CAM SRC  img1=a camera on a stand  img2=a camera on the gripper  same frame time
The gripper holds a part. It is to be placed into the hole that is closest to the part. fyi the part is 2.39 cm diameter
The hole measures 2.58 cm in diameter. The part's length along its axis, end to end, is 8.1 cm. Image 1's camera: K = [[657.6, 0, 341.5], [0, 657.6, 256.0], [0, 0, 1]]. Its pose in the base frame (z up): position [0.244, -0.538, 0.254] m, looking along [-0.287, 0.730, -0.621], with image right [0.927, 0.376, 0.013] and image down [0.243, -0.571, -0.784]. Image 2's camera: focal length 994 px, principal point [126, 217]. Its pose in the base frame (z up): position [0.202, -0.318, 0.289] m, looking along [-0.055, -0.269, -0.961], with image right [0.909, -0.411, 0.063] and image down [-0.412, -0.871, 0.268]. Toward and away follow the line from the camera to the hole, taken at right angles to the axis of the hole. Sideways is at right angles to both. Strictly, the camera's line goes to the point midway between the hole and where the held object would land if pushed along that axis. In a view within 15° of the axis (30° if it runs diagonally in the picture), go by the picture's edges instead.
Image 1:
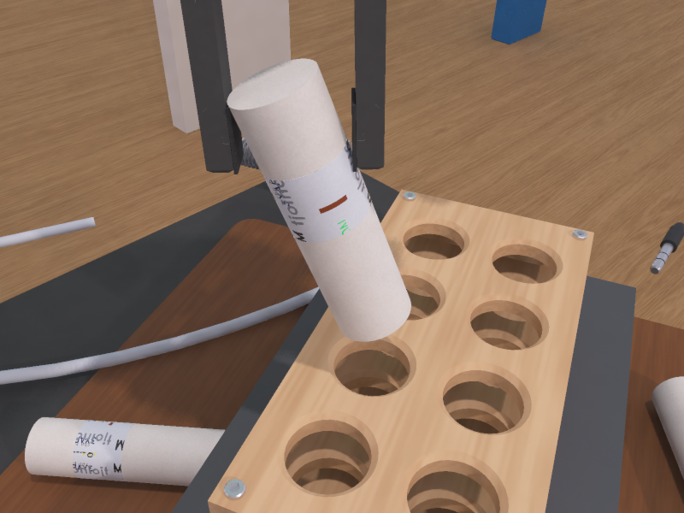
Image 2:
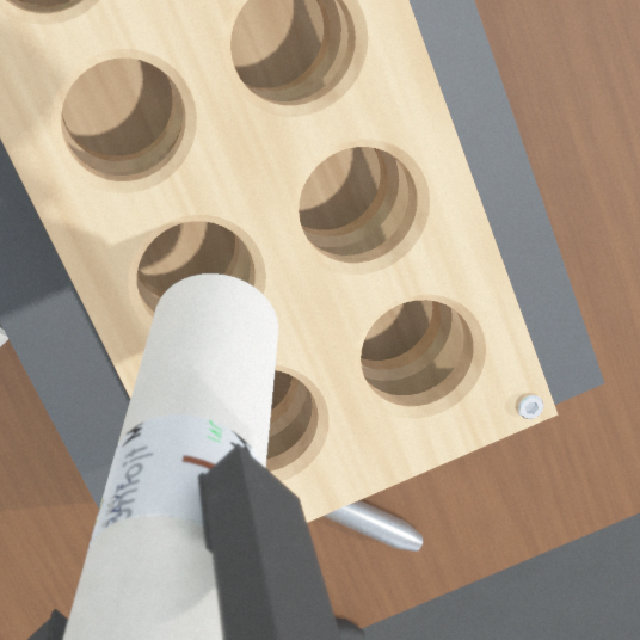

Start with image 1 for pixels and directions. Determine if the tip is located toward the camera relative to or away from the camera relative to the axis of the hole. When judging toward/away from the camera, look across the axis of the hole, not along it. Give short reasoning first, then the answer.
Image 1: tip at [375, 315], hole at [372, 362]
Image 2: tip at [216, 323], hole at [197, 281]
Let g be the gap along the axis, d the offset away from image 1's camera, and s the offset to the right in image 1
s ≈ 0.1 mm
In image 1 it looks 14.6 mm out along the axis: 0.68 g + 0.74 d = 14.6
In image 2 it looks 8.7 mm out along the axis: 0.35 g - 0.88 d - 0.32 s = 8.7
Solving: g = 22.5 mm, d = -1.0 mm
Answer: toward

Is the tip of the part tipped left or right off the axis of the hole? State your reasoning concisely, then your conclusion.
Tip at [375, 315]
50 mm back along its center line: [318, 187]
If it were straight, that would be at [383, 178]
The difference has a component of 64.9 px left
At about 3.72 px/mm, that's 64.9 / 3.72 = 17.4 mm
Its back end leans asin(17.4 / 50) = 20° that way, so its tip points right
Answer: right
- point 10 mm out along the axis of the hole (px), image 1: [373, 341]
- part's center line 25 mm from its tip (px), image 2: [200, 408]
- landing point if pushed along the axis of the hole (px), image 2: [200, 284]
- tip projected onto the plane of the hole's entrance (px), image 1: [372, 364]
